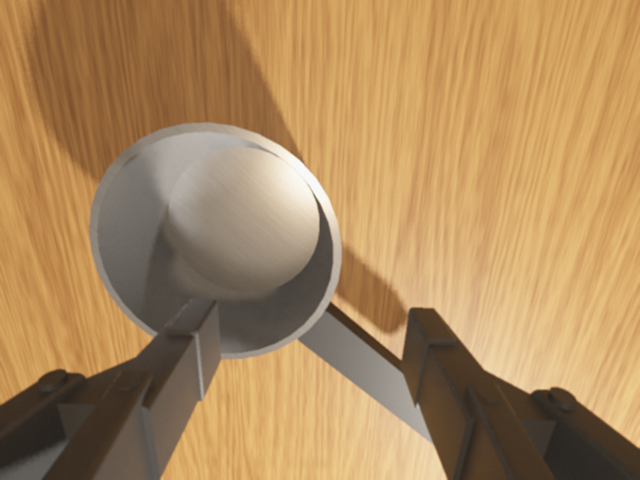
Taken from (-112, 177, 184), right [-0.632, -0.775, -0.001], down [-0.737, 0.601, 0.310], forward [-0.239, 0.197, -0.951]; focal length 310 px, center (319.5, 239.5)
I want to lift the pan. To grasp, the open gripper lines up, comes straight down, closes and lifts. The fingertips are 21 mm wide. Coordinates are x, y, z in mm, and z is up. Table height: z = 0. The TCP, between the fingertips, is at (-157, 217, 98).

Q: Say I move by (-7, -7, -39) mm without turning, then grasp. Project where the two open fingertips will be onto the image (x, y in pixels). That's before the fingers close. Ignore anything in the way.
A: (269, 282) and (403, 287)

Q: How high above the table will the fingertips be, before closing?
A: 59 mm

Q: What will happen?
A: The fingers miss it, and close on air.

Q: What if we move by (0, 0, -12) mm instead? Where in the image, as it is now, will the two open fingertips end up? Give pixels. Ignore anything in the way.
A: (229, 312) and (395, 318)

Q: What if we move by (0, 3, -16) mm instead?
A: (226, 311) and (385, 317)

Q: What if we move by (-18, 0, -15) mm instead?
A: (265, 339) and (420, 345)

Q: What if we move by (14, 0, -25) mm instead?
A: (213, 268) and (366, 274)

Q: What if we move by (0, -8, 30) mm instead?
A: (203, 389) and (463, 399)

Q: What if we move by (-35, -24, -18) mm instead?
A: (340, 330) and (492, 336)

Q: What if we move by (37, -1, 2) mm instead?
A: (130, 248) and (338, 256)

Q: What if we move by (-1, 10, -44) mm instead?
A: (235, 288) and (363, 293)
